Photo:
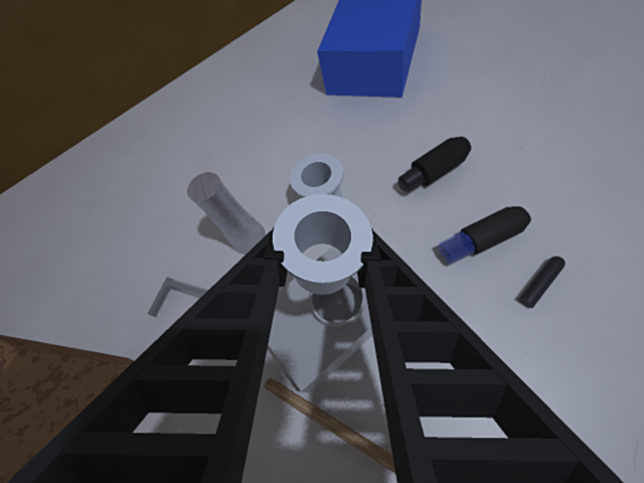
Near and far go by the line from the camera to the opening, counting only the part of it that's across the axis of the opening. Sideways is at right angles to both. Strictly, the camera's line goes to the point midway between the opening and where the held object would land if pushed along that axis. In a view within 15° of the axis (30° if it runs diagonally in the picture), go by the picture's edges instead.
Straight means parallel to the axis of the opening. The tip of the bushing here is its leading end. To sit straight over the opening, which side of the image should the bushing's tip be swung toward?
Right
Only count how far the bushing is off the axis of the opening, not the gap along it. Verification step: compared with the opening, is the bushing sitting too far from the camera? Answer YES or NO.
YES
